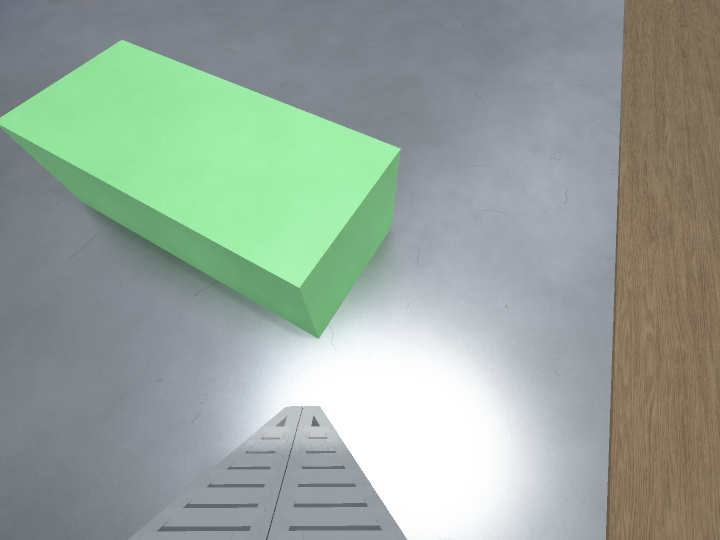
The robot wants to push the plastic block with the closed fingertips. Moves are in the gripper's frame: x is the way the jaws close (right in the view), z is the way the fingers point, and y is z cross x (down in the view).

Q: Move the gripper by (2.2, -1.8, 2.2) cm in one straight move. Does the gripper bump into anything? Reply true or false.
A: false
